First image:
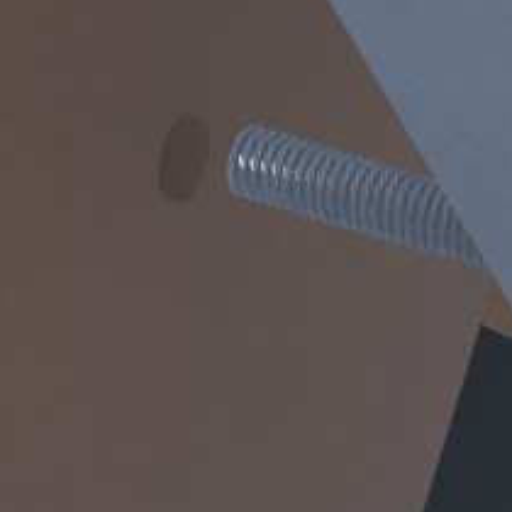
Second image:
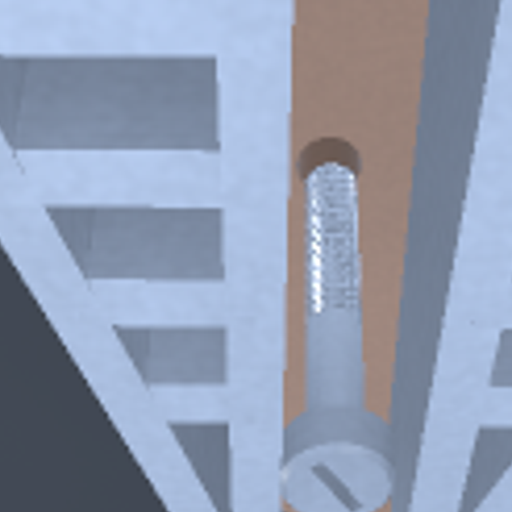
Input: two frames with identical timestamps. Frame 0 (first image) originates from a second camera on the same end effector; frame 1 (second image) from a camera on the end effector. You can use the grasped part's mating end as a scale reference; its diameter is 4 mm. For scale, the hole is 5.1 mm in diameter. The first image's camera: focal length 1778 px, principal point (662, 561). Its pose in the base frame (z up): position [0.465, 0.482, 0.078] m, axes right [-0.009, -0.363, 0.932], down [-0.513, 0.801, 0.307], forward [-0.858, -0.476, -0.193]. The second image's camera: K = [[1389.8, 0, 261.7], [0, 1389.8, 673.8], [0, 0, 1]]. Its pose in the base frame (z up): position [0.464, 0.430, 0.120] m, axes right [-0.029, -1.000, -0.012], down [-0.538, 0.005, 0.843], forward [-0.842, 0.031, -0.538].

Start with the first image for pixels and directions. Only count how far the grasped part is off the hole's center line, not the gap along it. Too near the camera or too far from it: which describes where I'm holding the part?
Too near the camera.

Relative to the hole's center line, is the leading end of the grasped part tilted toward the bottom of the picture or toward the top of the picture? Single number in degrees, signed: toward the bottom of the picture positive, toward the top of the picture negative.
0

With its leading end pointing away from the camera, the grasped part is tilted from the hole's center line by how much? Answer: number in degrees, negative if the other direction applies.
0
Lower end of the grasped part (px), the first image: (244, 160)
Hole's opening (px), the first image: (184, 158)
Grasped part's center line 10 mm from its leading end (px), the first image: (413, 210)
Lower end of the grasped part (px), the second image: (330, 184)
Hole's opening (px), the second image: (329, 165)
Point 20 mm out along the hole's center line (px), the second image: (333, 349)
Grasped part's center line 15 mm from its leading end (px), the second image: (333, 324)
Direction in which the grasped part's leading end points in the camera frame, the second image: [0.01, -0.84, 0.54]
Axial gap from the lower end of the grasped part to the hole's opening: 4.0 mm
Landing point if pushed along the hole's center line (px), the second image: (330, 150)
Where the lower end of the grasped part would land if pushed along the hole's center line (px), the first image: (179, 140)

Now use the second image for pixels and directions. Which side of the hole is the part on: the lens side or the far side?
the lens side

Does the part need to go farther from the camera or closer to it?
Farther from the camera, by 1.4 mm.
